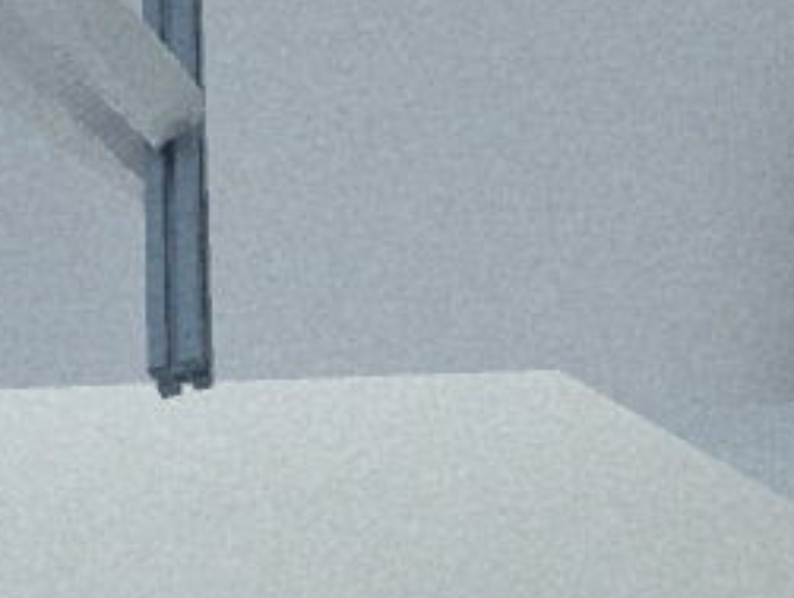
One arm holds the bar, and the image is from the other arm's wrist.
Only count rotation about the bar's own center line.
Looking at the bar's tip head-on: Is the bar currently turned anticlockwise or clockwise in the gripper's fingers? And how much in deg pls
19° anticlockwise
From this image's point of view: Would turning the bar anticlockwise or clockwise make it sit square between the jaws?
clockwise
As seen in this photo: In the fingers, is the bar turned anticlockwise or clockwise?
anticlockwise
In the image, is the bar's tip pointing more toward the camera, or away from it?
toward
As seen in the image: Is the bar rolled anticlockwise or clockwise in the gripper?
anticlockwise
